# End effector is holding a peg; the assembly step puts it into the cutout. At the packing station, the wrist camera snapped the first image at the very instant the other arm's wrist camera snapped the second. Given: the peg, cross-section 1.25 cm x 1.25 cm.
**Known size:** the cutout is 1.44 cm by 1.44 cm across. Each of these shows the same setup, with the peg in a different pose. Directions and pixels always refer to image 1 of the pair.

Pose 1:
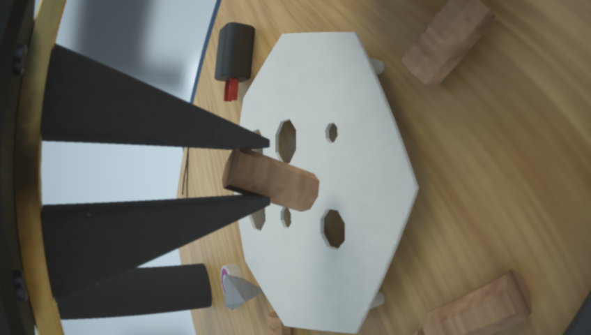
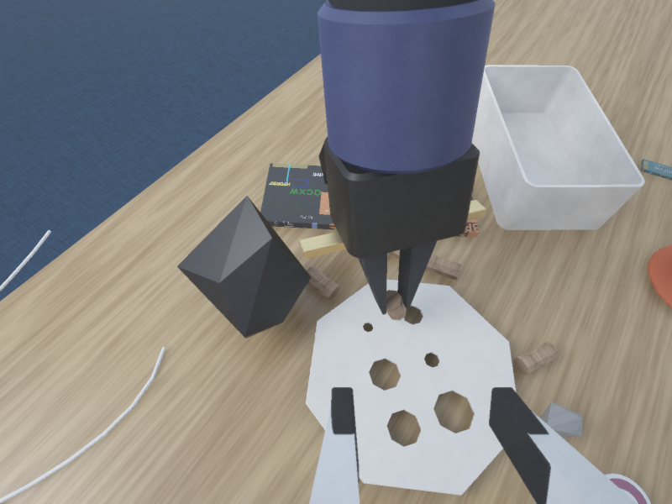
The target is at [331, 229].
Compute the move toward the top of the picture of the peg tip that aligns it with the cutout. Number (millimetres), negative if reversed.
-13.4
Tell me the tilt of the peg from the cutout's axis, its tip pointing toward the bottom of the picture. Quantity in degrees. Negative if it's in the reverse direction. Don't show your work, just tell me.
18.2

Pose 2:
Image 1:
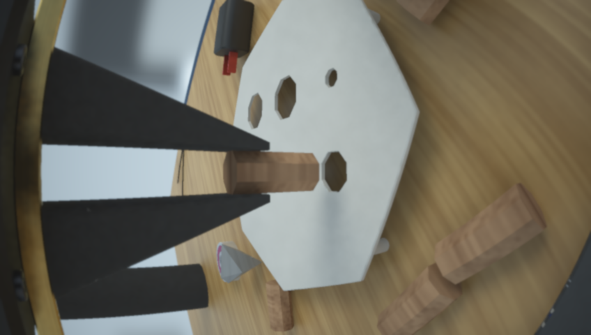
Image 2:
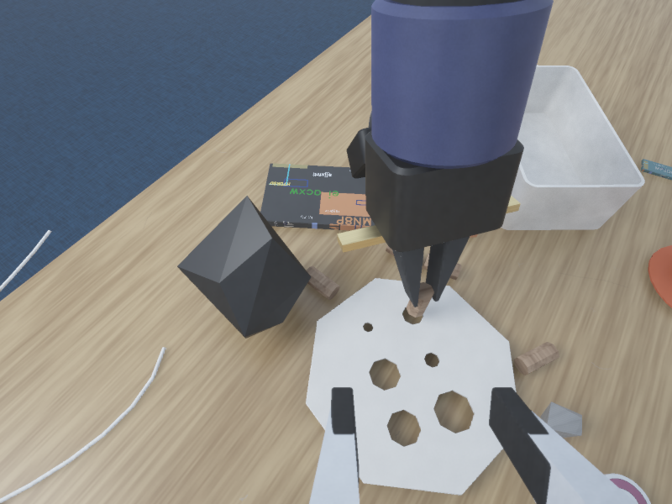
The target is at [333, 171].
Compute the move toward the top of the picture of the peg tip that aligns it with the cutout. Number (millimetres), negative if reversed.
0.0
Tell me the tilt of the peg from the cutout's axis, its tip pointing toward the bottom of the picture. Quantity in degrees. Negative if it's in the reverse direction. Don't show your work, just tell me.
0.0

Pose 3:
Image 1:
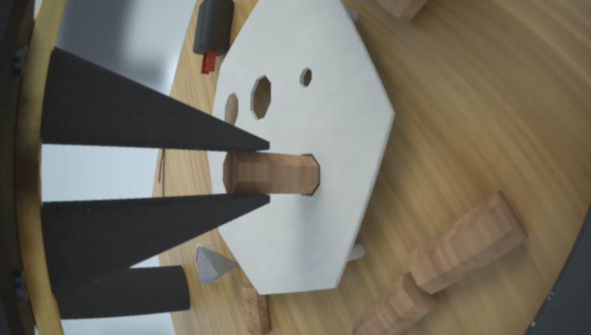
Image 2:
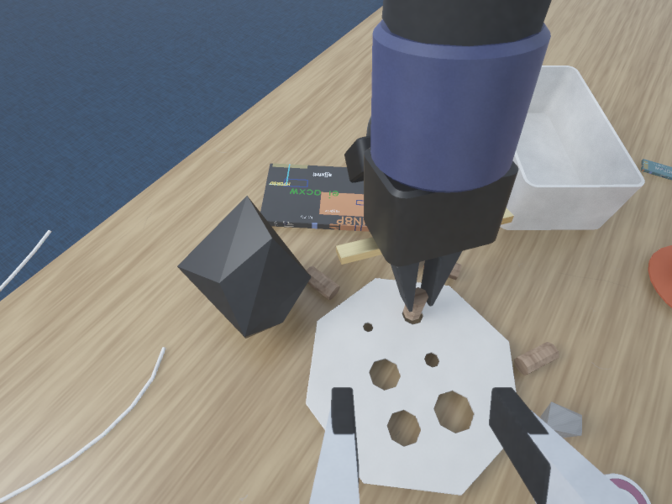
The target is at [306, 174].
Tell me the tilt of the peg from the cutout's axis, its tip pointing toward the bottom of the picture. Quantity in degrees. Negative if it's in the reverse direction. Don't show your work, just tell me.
2.5

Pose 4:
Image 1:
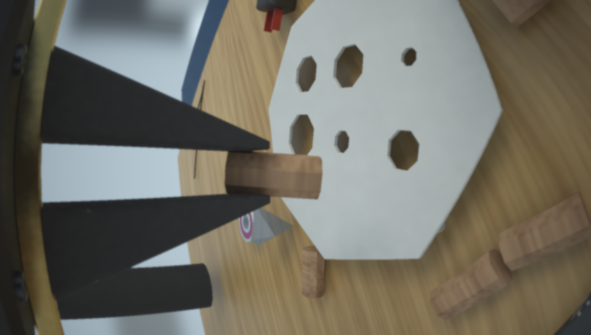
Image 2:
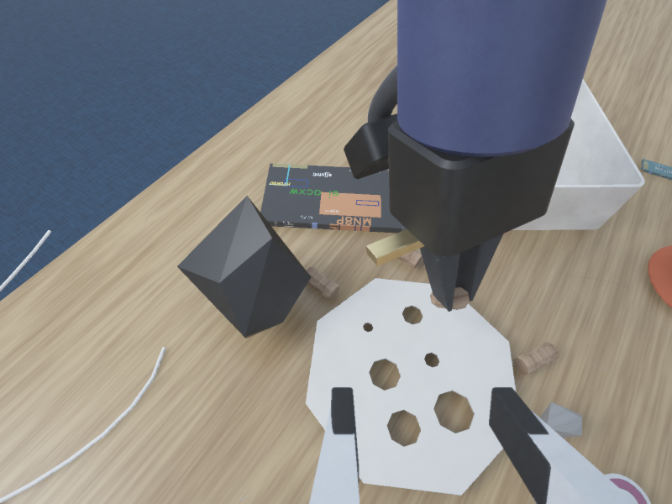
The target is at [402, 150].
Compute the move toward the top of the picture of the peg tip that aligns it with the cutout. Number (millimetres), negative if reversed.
9.5
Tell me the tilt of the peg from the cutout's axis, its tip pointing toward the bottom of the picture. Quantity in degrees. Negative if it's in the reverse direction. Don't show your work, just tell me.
3.4

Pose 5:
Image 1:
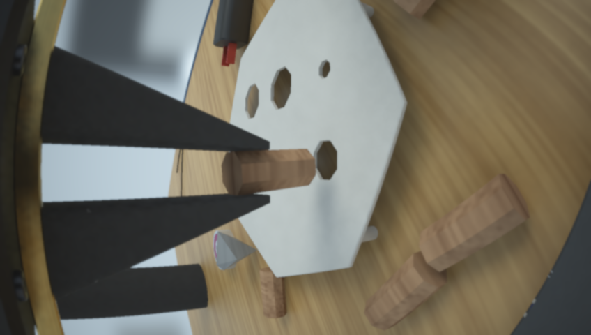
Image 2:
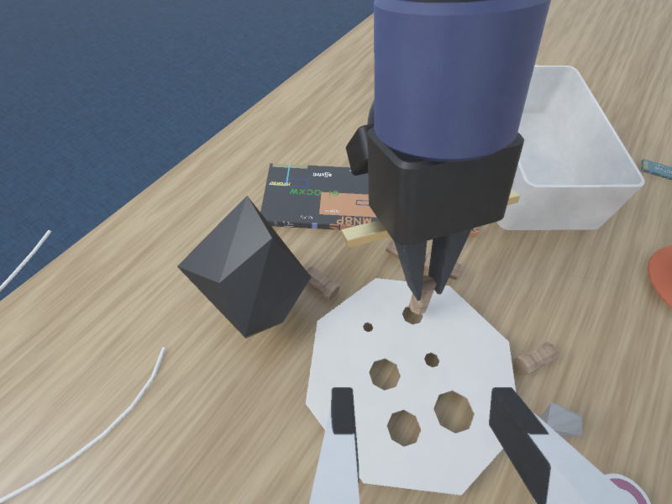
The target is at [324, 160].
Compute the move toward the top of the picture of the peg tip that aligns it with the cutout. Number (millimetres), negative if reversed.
2.5
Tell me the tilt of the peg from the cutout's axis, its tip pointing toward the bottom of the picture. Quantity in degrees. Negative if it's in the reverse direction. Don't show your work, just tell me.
-3.9
